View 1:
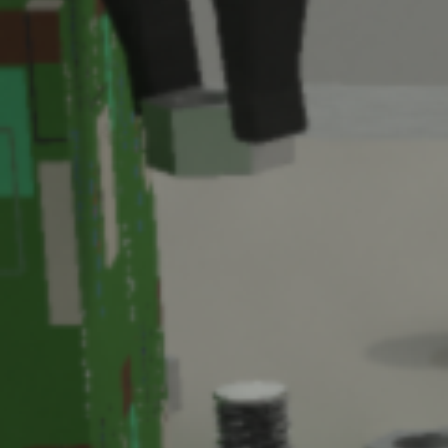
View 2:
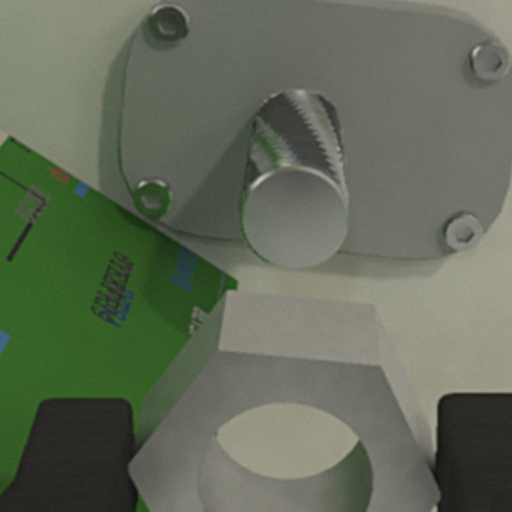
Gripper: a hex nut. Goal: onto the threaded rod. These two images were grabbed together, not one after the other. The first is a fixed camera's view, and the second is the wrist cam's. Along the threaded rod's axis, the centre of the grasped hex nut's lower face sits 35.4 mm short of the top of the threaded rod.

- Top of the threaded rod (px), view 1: (250, 390)
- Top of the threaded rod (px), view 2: (294, 219)
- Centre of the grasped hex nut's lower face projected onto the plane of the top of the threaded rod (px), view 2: (293, 242)
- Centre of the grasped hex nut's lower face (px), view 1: (220, 164)
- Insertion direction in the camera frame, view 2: [-0.02, -0.25, 0.97]
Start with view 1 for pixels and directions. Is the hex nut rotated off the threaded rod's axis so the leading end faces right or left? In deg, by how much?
1° right
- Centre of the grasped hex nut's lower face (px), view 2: (287, 408)
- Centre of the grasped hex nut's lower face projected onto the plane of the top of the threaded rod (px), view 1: (235, 393)
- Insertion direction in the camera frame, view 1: [0.01, 0.97, 0.25]
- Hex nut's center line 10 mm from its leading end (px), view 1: (216, 98)
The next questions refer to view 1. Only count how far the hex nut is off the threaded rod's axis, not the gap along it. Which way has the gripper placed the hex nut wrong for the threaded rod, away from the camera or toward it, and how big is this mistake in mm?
Toward the camera, 1 mm.
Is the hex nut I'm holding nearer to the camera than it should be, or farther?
It's nearer than it should be.
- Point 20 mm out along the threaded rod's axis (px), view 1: (242, 262)
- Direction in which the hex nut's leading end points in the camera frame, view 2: [-0.01, -0.27, 0.96]
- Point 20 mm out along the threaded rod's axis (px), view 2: (292, 297)
